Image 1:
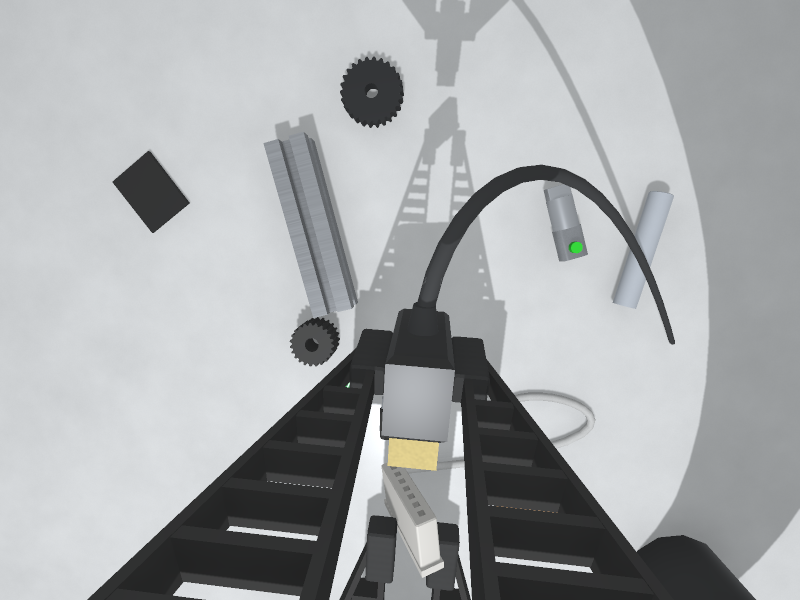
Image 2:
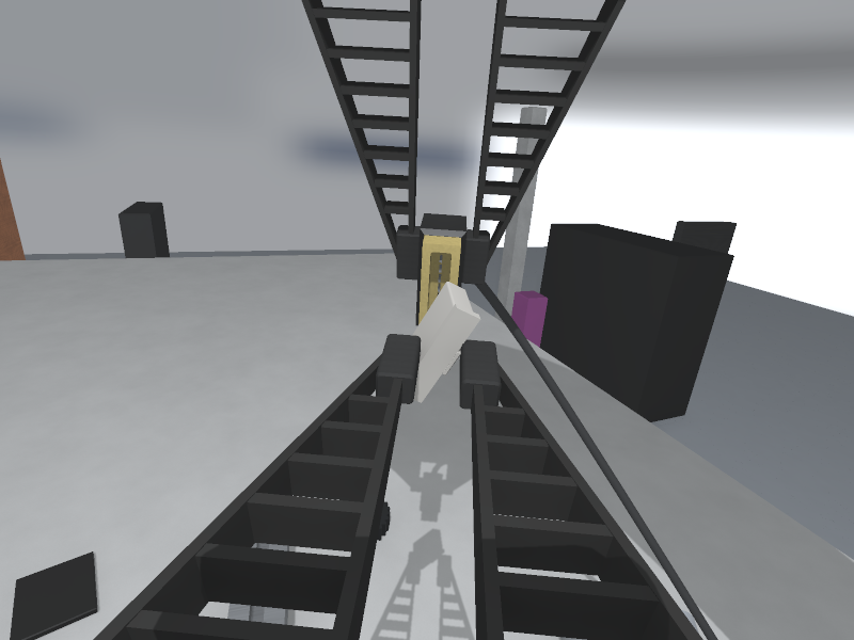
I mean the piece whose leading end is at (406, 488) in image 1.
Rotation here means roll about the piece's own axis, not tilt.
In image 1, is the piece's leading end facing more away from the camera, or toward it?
Toward
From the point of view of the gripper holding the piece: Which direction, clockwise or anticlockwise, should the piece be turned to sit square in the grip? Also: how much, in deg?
27 degrees anticlockwise
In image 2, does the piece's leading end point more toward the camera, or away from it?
Away
